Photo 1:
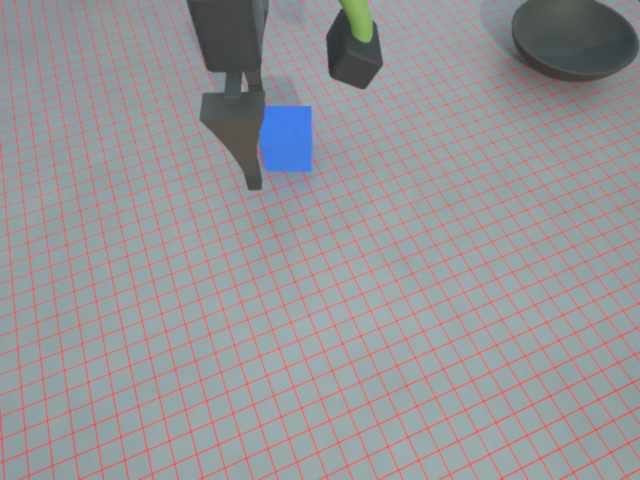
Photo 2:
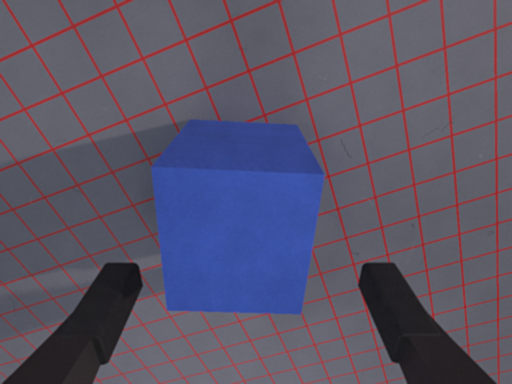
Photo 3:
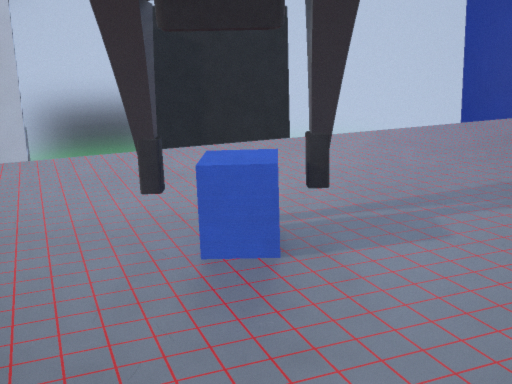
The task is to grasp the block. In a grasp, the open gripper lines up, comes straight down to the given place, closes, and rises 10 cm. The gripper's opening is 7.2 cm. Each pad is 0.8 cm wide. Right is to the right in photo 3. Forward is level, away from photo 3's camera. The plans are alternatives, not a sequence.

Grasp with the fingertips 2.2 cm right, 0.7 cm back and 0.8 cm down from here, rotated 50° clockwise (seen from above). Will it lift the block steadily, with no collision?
No.

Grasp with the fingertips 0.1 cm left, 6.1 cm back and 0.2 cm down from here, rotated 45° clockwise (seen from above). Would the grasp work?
No.

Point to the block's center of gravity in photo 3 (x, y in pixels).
[241, 201]

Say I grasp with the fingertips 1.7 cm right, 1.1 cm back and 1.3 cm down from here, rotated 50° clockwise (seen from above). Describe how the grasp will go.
It slips out as the fingers close.

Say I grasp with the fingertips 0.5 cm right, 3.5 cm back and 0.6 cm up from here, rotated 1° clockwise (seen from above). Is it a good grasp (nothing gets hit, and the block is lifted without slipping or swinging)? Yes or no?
Yes

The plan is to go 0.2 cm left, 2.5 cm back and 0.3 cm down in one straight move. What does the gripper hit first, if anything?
Nothing

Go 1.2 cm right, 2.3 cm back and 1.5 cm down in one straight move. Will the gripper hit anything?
No

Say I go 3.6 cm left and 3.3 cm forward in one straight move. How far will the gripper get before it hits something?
All the way

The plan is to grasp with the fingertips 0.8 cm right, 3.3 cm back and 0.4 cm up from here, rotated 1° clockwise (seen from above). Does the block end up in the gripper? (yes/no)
yes

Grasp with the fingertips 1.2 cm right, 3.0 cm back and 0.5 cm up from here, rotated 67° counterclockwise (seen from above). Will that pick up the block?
Yes
